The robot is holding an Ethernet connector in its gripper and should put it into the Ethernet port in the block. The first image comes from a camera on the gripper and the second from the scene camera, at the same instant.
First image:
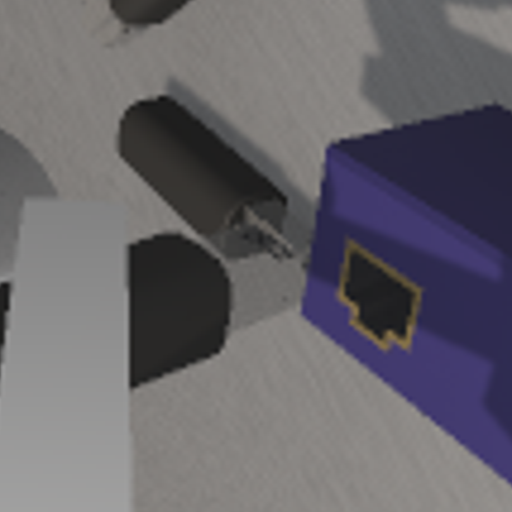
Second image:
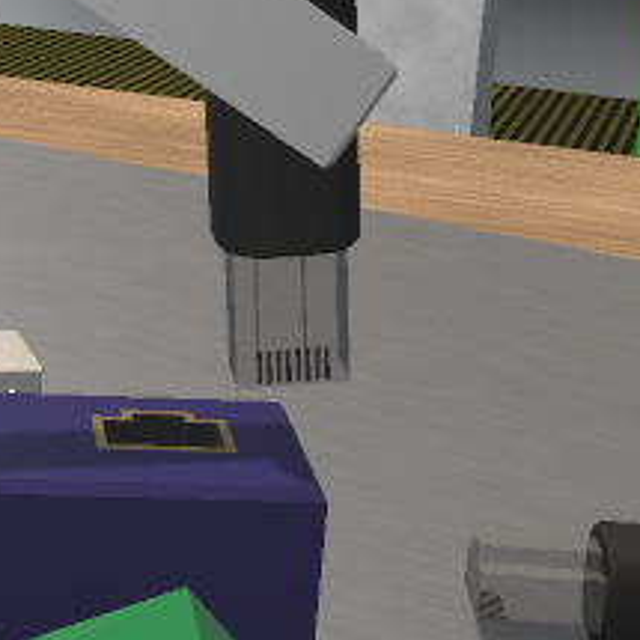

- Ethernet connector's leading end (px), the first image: (276, 262)
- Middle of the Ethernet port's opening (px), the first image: (378, 294)
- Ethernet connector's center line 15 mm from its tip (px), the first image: (192, 293)
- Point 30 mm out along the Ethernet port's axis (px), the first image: (187, 357)
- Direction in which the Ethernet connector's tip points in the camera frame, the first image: [0.84, -0.23, 0.50]
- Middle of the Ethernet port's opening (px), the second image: (163, 433)
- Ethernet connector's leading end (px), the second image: (288, 374)
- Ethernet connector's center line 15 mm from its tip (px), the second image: (284, 236)
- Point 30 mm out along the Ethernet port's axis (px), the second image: (183, 152)
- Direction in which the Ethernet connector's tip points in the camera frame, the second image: [0.05, 0.96, 0.27]
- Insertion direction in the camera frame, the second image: [-0.07, 0.97, 0.23]
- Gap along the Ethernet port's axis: 6.8 mm
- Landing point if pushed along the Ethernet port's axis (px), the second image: (283, 436)
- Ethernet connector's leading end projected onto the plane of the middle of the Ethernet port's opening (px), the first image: (316, 250)

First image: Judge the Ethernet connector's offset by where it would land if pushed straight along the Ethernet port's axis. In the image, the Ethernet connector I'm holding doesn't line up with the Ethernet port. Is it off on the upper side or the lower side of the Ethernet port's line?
upper

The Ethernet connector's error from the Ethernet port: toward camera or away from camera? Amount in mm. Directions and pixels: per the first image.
Away from camera, 9.9 mm.

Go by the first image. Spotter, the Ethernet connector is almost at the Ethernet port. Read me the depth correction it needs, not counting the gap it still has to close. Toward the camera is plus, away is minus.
+9.9 mm

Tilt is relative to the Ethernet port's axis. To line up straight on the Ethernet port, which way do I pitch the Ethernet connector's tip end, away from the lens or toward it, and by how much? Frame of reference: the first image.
Toward the lens, 6°

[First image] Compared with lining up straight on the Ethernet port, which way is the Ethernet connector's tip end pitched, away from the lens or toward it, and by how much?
Away from the lens, 6°

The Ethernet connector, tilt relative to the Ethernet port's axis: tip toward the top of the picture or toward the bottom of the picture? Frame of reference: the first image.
Up

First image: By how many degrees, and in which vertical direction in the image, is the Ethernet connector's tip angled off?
3° up

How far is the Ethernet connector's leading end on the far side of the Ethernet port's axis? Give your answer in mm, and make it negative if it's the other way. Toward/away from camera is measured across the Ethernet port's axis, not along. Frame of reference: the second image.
+2.3

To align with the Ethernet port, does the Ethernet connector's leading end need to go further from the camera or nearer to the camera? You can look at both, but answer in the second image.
Nearer
